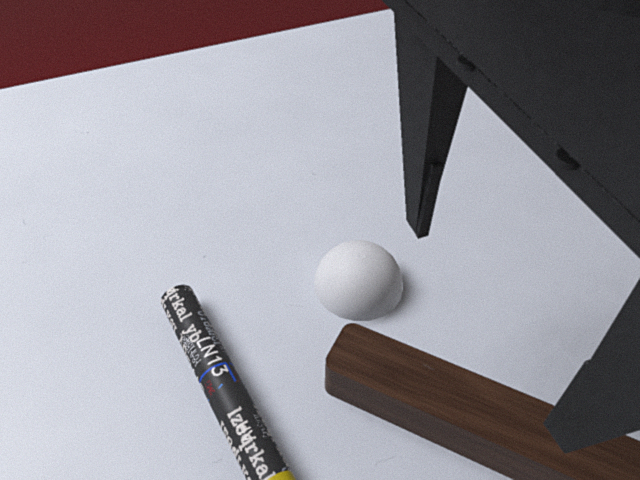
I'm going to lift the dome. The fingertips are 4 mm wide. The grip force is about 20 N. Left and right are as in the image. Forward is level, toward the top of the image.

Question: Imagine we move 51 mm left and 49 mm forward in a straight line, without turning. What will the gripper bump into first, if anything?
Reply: Nothing
